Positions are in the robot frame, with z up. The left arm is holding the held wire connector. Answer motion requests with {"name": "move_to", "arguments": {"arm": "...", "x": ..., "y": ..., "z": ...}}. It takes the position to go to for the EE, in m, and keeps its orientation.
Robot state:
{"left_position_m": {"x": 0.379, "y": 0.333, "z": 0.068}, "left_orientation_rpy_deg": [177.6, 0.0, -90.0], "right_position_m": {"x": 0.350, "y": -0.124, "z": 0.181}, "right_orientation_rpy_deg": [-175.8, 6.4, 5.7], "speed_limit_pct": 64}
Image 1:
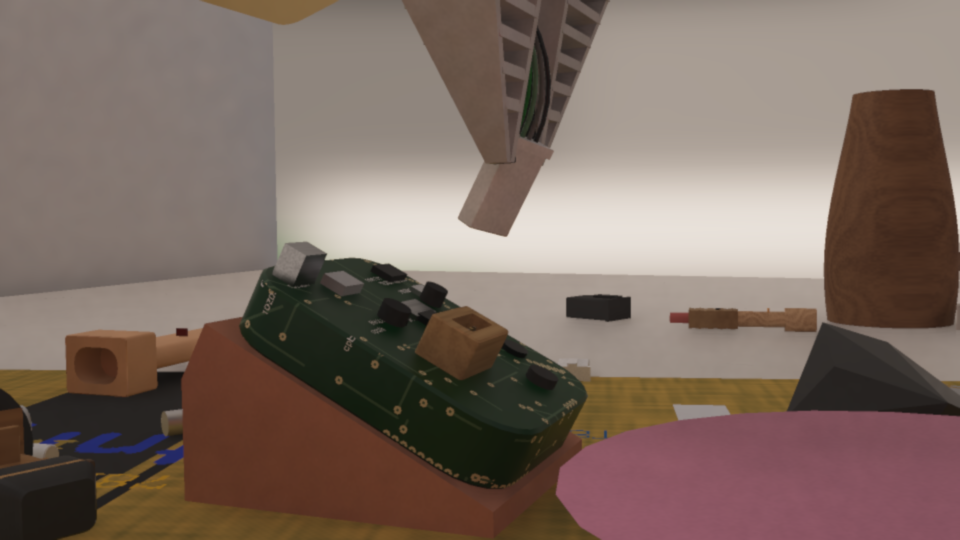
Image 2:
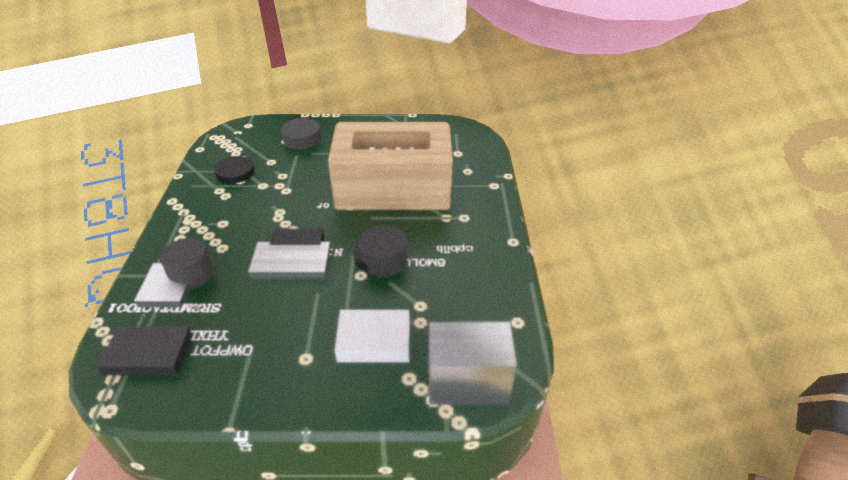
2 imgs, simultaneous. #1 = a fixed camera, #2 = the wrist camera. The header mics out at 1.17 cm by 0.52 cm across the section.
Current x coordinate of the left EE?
0.379
